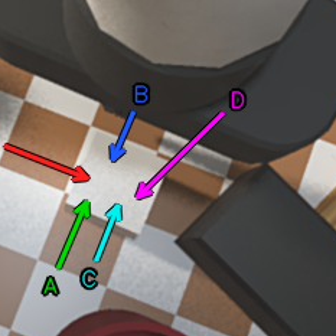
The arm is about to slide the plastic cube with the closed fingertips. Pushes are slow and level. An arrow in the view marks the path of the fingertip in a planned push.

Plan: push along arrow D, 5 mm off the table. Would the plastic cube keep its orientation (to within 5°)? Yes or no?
No
